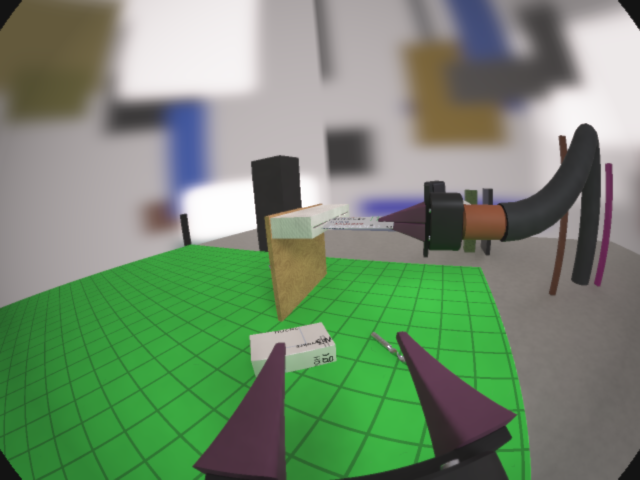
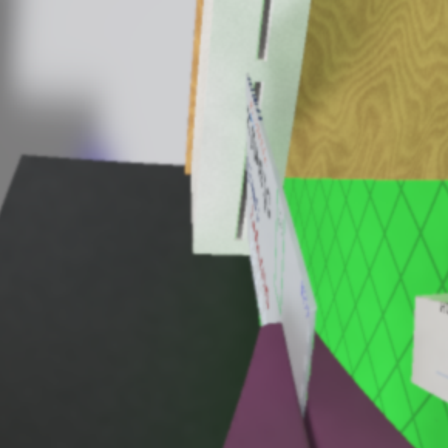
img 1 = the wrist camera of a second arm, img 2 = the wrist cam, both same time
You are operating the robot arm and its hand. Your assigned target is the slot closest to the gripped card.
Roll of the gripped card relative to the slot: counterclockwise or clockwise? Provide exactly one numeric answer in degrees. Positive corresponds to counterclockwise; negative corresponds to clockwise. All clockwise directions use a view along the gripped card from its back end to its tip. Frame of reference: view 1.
7

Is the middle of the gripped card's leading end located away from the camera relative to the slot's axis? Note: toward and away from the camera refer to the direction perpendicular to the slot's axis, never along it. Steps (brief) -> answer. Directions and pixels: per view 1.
View 1: tip at [327, 222], slot at [321, 224]
View 2: tip at [248, 161], slot at [248, 167]
Let g be the gap along the axis, d the offset away from view 1's camera, and s the offset downward in view 1
s ≈ -2.2 mm
In view 1 it looks 8.1 mm out along the axis: 0.94 g + 0.34 d = 8.1
In view 2 it looks -1.8 mm out along the axis: 0.52 g - 0.78 d + 0.35 s = -1.8
Solving: g = 6.6 mm, d = 5.7 mm
Final answer: yes
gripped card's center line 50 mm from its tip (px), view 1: [365, 222]
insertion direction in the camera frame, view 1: [-0.94, -0.01, 0.35]
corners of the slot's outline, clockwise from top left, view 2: [254, 84], [261, 84], [242, 238], [236, 238]
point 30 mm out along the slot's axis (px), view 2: [260, 226]
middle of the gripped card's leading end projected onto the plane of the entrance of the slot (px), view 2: [245, 150]
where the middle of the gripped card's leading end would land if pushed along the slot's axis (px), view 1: [322, 222]
